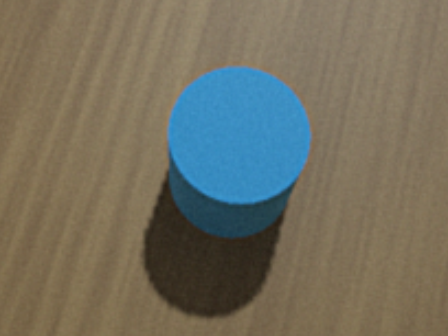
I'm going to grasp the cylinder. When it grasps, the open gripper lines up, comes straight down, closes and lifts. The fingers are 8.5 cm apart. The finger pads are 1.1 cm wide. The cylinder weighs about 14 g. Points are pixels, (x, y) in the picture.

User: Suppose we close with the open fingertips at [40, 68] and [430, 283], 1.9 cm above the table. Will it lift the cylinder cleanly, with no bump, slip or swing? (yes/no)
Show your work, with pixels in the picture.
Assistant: Way in: clear.
The fingers overlap it by 1.1 cm from their tips.
Width at the pads: 2.5 cm
Once gripped, the pads press on it about 5° from head-on.
Weight: about 14 g
Center of mass: [234, 155], 0.5 cm horizontally from the middle of where it's gripped
The pads can hold that.
Answer: yes
